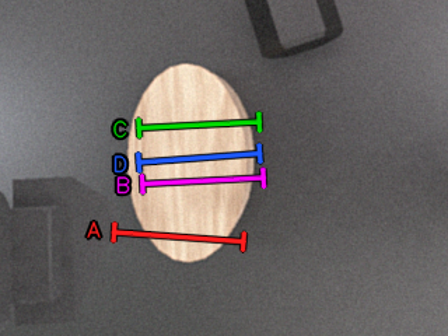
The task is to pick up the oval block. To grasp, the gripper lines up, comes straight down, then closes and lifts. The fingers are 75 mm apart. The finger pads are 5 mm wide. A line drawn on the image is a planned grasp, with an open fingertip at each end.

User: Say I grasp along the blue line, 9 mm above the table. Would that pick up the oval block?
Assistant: Yes
